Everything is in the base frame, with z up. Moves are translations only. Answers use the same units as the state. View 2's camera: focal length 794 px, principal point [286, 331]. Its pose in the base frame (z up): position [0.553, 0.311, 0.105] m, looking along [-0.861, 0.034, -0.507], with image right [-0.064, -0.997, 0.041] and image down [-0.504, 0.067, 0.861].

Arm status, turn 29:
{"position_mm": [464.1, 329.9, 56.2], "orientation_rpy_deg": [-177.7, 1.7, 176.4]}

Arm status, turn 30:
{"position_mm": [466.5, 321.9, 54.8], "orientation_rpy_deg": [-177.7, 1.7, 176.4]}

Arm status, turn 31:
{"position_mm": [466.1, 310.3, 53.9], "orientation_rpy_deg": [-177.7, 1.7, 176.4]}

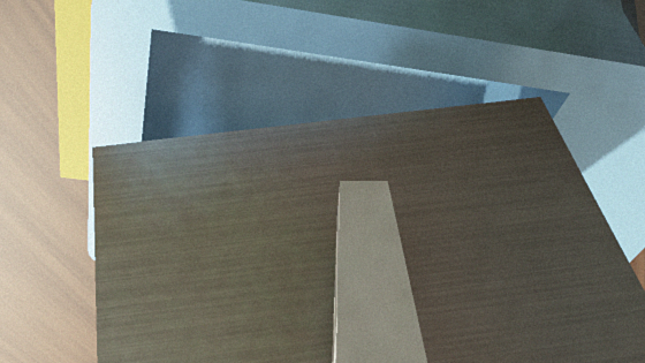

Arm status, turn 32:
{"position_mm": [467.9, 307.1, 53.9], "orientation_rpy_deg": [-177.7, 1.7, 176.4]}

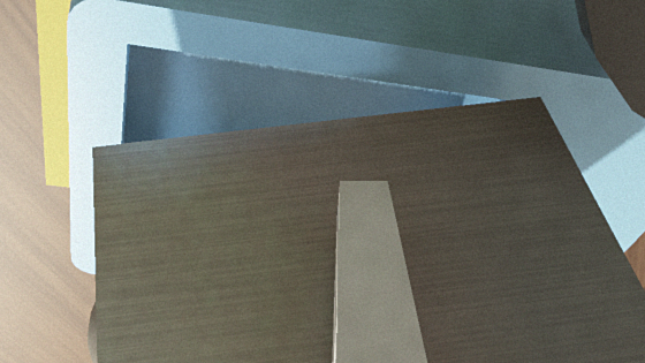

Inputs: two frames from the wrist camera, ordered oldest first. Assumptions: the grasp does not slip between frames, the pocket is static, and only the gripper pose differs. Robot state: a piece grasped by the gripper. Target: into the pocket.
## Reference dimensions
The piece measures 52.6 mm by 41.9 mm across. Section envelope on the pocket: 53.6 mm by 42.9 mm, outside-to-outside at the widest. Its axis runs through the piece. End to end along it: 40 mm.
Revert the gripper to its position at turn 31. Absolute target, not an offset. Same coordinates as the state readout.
[466.1, 310.3, 53.9]
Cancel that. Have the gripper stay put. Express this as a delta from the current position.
[0.0, 0.0, 0.0]
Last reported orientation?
[-177.7, 1.7, 176.4]
